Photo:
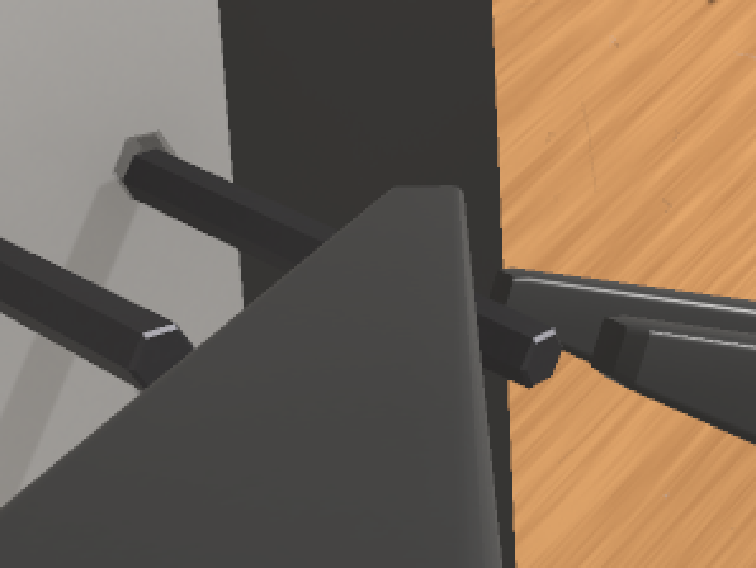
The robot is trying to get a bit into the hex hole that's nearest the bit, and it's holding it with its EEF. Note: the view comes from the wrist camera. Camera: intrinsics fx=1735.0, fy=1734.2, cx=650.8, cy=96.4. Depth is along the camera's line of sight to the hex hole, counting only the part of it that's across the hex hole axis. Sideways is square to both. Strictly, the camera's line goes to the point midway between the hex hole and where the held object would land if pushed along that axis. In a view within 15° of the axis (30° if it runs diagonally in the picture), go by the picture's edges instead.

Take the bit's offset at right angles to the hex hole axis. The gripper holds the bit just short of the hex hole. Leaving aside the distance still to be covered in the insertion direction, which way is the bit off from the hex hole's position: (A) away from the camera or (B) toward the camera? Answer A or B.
B
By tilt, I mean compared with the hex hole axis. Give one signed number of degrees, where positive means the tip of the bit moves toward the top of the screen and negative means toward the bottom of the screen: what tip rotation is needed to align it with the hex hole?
-2.8
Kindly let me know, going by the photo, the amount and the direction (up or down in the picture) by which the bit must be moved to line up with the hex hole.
Up, 0.7 mm
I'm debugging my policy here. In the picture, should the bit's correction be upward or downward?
Upward
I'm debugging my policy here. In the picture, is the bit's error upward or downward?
Downward
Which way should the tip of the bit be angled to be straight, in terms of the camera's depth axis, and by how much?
Away from the camera, 11.5°
